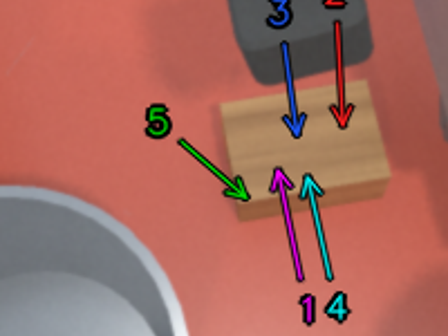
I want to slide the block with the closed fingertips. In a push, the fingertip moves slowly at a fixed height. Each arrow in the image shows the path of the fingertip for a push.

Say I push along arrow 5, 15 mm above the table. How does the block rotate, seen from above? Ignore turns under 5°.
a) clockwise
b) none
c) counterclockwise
c
